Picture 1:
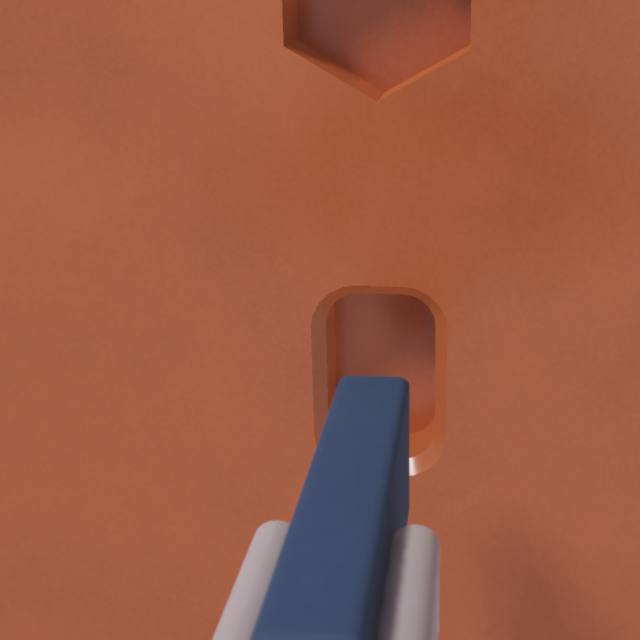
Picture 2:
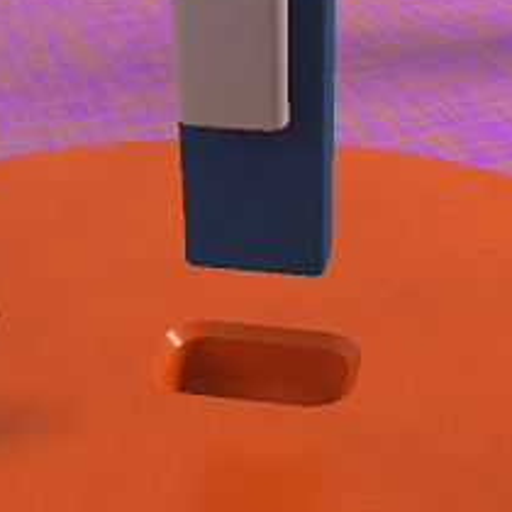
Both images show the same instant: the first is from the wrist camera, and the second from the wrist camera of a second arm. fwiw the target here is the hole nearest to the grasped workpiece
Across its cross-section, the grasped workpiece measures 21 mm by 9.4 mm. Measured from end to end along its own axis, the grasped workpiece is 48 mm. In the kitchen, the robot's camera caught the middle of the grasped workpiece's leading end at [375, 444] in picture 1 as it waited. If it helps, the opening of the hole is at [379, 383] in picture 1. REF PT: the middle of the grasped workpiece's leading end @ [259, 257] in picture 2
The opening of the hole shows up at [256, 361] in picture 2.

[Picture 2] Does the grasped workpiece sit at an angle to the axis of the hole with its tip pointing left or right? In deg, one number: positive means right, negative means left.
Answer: 0

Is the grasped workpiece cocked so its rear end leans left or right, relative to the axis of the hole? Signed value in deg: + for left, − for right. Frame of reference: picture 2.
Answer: 0

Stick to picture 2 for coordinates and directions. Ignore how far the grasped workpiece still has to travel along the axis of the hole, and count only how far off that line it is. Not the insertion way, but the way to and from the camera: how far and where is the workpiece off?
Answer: 2.0 mm too close to the camera

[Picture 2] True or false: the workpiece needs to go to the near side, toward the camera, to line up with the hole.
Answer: False

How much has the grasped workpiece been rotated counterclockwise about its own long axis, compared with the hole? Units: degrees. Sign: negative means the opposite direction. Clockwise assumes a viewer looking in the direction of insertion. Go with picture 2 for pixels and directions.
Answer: 0

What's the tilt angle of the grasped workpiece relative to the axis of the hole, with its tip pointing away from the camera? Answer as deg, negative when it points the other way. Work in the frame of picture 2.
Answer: 0
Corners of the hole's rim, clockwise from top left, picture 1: [322, 297], [435, 299], [433, 466], [327, 463]
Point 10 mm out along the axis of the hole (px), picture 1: [371, 414]
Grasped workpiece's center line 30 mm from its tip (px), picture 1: [340, 597]
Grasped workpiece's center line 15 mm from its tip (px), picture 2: [257, 167]
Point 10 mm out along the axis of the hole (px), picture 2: [255, 308]
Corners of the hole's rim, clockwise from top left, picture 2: [182, 323], [354, 341], [337, 402], [154, 382]
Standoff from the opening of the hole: 20.2 mm
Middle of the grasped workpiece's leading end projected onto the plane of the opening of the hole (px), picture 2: [261, 368]
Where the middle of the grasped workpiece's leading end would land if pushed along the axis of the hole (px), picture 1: [390, 377]
